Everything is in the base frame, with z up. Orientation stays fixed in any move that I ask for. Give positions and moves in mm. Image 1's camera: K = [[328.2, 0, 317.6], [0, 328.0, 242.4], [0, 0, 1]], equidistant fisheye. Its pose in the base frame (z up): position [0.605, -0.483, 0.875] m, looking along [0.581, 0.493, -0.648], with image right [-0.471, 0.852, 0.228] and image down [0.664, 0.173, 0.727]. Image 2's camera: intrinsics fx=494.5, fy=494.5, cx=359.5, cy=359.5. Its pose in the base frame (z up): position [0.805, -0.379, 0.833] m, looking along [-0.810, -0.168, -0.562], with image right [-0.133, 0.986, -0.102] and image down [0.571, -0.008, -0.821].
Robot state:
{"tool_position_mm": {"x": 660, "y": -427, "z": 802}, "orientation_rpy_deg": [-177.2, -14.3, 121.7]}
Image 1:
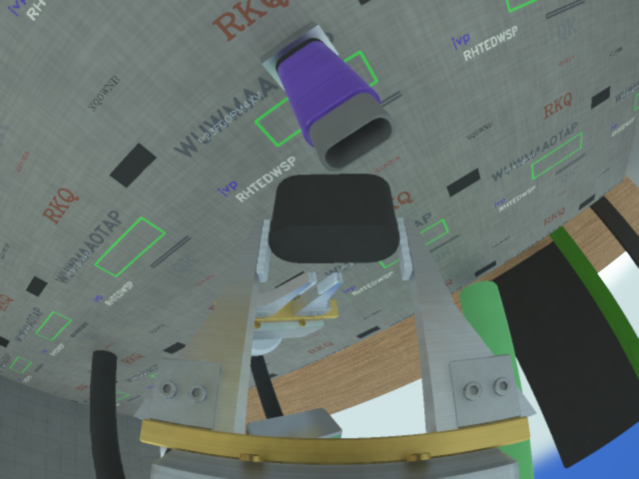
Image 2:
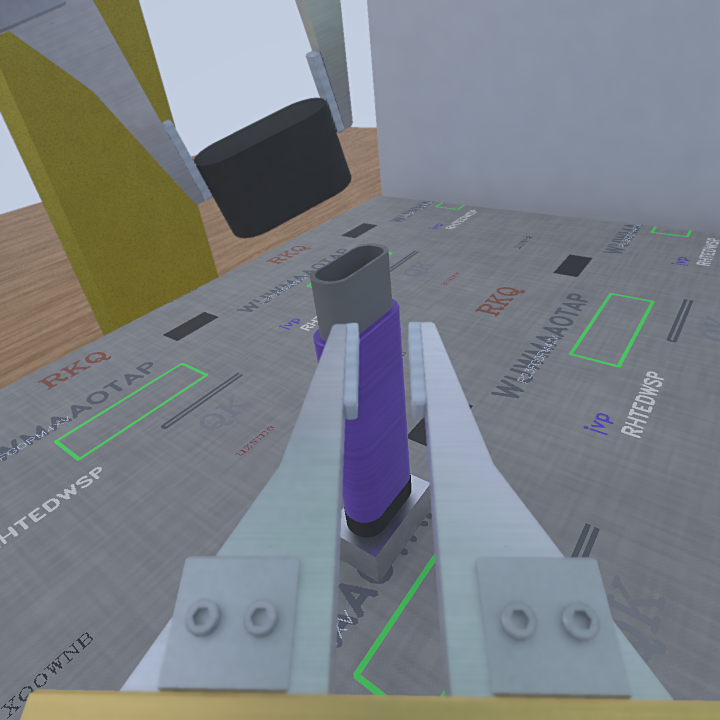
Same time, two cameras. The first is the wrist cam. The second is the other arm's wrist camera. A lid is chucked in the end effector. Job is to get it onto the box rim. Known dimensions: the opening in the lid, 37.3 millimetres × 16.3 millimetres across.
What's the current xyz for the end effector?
{"x": 660, "y": -427, "z": 802}
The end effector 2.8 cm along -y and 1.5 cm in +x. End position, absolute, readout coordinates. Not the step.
{"x": 675, "y": -455, "z": 802}
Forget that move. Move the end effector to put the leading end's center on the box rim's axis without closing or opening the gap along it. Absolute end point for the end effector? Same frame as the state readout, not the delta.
{"x": 648, "y": -414, "z": 802}
